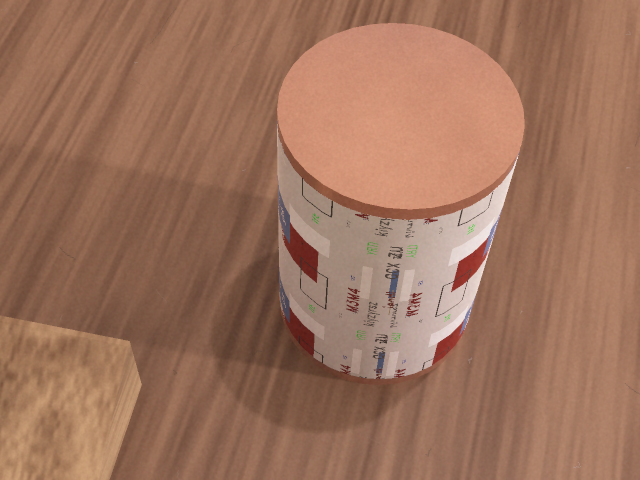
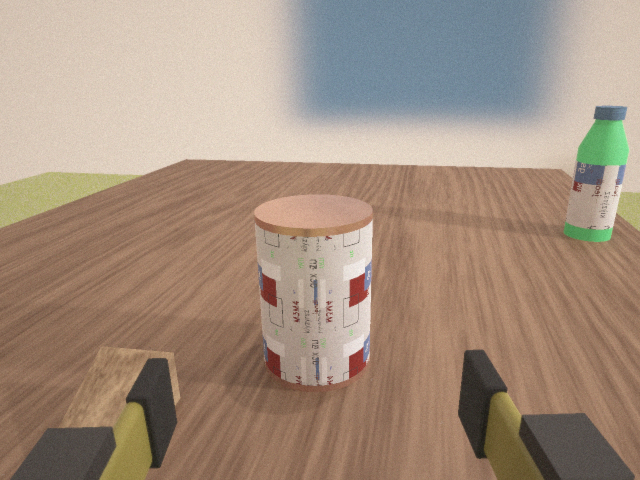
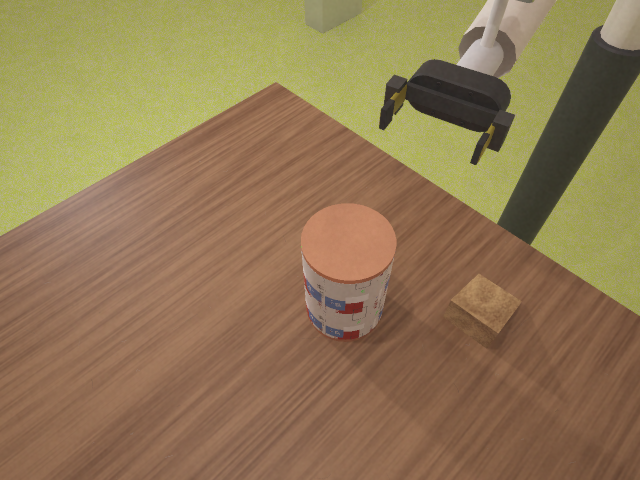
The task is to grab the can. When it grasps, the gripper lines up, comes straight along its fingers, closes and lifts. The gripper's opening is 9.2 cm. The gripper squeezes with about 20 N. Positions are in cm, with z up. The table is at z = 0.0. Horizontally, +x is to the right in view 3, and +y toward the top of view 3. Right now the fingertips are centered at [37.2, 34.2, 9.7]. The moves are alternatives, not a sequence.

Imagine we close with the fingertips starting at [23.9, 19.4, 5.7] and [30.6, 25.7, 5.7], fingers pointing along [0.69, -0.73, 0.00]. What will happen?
It slips out as the fingers close.

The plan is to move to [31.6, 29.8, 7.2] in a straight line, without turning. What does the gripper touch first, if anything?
Nothing

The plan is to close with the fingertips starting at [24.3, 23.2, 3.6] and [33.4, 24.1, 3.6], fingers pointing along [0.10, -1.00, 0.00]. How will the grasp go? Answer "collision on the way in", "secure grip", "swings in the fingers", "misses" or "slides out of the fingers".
slides out of the fingers
